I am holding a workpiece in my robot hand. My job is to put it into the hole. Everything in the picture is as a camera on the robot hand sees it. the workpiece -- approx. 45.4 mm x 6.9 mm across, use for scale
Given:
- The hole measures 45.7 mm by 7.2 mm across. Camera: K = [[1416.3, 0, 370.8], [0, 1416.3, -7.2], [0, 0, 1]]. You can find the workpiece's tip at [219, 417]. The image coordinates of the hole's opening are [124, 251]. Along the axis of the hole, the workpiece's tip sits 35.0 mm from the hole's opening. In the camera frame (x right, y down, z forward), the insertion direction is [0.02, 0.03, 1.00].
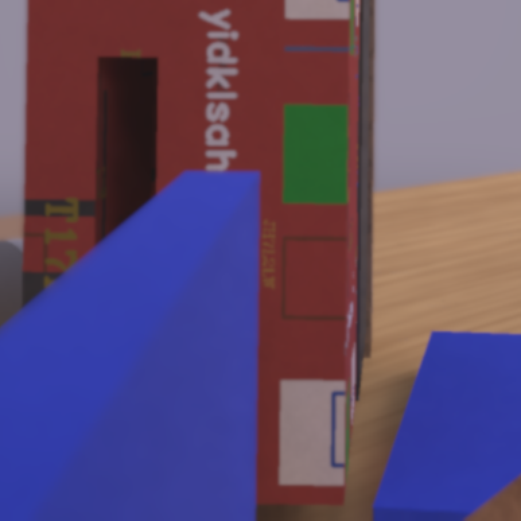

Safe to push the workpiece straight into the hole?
No. Move the workpiece 15.5 mm left and 9.8 mm up in the image. Then push it straight in.

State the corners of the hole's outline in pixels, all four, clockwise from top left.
[97, 56], [158, 57], [152, 447], [91, 446]

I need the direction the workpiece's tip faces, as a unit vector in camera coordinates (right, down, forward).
[-0.01, 0.02, 1.00]

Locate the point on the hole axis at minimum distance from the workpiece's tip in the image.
[52, 310]

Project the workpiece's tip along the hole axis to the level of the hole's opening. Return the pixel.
[256, 335]

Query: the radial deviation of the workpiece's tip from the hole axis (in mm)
18.4 mm
